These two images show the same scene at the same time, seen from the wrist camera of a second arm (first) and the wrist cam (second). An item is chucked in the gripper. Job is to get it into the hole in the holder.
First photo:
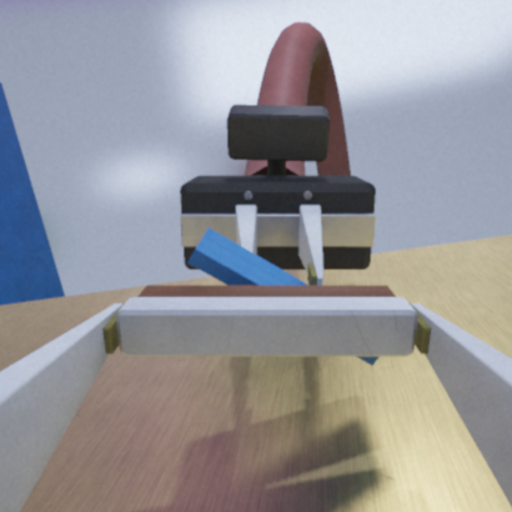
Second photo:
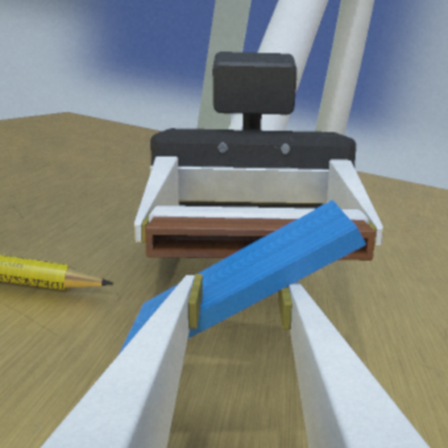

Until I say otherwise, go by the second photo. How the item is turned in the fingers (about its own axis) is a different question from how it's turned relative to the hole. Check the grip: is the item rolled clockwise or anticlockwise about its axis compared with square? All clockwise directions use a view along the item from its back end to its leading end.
Anticlockwise
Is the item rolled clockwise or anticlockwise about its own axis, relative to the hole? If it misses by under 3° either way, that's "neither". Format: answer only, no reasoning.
Anticlockwise
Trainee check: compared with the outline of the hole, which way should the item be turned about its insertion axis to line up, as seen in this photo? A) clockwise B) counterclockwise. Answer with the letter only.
A
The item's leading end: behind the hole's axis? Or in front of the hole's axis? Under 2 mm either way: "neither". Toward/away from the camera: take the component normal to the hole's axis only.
Behind
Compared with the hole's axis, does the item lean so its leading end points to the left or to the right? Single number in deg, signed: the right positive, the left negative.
0
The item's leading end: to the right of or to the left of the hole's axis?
Left
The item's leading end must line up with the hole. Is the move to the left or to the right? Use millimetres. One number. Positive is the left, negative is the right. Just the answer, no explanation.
-7.0
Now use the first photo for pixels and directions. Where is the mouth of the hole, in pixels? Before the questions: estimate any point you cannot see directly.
(266, 300)
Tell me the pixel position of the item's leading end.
(287, 310)
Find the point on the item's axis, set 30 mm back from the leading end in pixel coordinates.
(284, 283)
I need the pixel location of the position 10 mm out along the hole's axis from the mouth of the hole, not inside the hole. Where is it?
(266, 290)
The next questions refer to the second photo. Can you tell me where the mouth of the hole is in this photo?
(260, 244)
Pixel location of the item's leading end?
(239, 259)
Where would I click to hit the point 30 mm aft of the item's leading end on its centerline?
(239, 292)
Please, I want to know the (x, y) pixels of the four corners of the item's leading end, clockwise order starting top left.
(143, 302), (332, 199), (339, 213), (152, 315)
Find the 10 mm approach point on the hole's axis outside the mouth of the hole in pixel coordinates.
(261, 253)
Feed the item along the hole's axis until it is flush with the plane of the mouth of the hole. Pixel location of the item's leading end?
(239, 256)
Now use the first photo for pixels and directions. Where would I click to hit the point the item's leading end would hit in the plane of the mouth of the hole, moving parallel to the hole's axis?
(288, 313)
